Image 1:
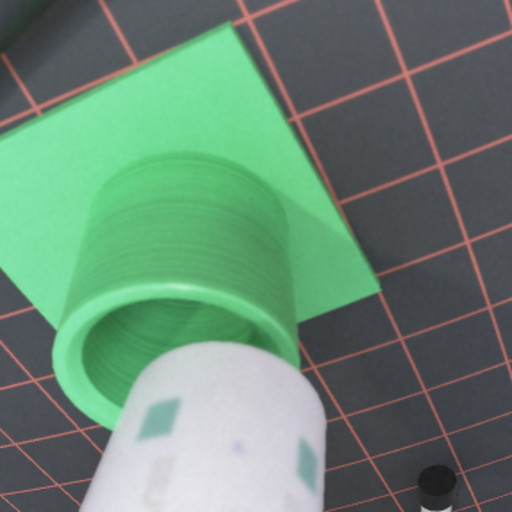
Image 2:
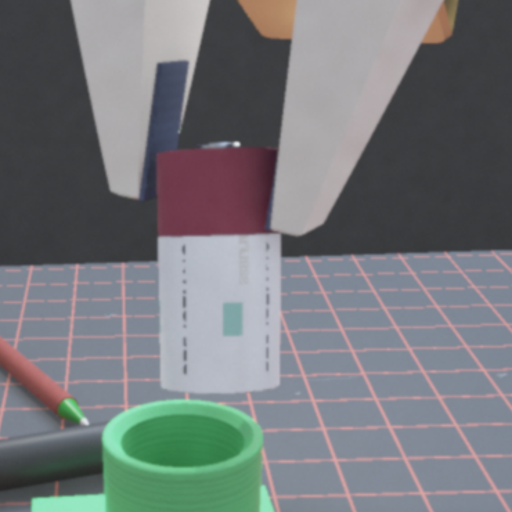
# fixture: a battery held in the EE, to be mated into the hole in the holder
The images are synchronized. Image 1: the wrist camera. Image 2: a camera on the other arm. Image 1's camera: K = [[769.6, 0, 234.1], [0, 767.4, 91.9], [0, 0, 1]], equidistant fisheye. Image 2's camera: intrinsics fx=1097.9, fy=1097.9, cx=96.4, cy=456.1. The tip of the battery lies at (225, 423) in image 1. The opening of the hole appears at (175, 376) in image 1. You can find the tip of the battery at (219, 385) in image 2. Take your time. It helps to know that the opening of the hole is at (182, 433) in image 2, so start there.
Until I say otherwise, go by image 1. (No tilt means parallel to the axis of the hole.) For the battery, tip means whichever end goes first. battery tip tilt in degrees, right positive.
7

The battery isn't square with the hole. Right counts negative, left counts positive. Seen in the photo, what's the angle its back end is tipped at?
7°

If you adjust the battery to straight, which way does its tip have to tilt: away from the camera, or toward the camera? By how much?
Toward the camera, 14 degrees

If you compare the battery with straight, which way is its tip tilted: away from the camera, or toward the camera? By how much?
Away from the camera, 14 degrees

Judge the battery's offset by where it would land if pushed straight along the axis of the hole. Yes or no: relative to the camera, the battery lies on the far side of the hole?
No

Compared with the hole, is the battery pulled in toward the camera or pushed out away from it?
Pulled in

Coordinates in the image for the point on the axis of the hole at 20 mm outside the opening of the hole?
(165, 490)

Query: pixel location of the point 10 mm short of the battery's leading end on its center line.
(214, 471)

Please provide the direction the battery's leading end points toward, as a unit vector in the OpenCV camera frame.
[0.12, -0.22, 0.97]

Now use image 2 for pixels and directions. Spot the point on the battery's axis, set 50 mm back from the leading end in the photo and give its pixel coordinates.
(218, 150)

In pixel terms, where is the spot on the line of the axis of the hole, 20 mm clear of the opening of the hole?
(182, 351)

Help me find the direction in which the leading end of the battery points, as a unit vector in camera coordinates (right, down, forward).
[0.03, 0.98, 0.21]

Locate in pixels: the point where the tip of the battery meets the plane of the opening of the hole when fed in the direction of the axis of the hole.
(219, 432)

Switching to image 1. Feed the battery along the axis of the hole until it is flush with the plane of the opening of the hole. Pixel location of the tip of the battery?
(226, 360)

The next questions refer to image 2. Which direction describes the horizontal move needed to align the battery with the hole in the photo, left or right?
Left

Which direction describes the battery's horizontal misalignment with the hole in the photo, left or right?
Right
